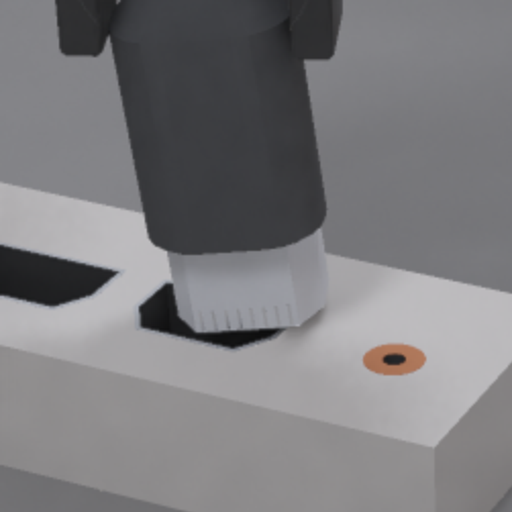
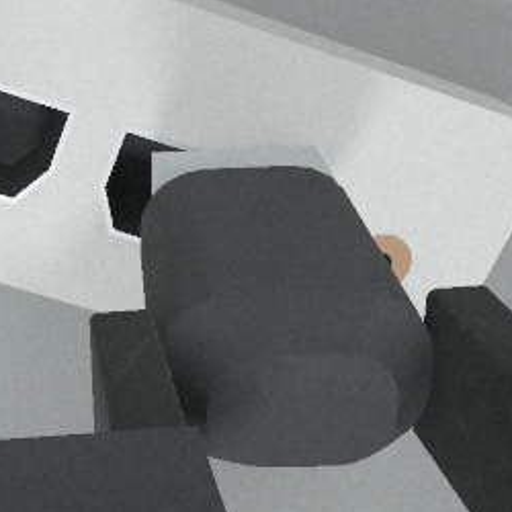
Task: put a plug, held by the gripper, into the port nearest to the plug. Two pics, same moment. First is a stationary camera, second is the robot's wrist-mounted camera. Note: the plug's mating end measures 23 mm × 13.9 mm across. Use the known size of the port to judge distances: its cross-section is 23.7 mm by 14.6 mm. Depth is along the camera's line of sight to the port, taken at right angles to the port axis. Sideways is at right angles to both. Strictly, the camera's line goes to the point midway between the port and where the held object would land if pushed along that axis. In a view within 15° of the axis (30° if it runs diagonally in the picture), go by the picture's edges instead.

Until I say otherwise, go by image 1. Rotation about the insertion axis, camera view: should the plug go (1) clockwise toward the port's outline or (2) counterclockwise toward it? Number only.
1
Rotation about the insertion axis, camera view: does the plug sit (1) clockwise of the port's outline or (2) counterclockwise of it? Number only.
2
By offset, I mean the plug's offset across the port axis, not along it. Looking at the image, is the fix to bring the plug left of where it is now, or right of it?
The fix is to bring it left.
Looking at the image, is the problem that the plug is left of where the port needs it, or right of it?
It's right of it.
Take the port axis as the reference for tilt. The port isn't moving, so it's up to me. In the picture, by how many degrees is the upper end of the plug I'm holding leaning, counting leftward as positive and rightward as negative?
5.6°
